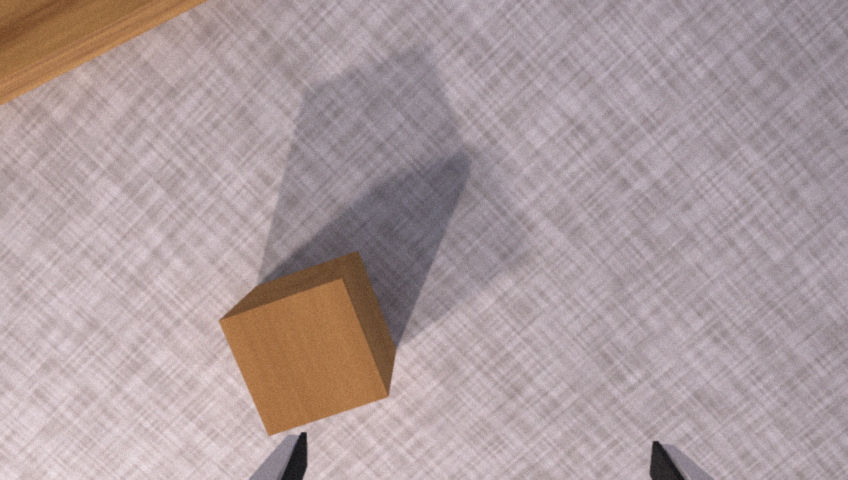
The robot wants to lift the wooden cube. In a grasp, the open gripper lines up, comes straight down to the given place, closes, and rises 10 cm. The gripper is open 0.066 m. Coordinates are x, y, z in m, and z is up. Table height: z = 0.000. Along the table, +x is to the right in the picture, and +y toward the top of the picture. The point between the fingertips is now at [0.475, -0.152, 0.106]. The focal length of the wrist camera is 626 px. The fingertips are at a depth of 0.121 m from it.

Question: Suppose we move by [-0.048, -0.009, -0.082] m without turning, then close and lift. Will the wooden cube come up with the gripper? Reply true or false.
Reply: true
